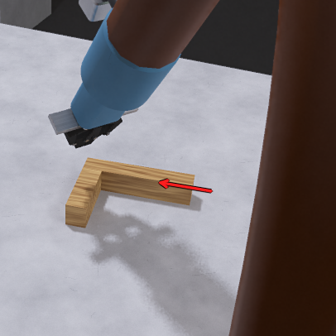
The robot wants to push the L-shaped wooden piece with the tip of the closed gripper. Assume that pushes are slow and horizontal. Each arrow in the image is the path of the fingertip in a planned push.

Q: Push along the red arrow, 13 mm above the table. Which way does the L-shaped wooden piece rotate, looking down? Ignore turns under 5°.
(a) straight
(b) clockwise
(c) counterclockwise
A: c

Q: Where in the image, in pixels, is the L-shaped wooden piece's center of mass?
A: (118, 186)

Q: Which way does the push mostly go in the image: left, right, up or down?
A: left

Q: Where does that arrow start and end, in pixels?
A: From (210, 191) to (160, 182)
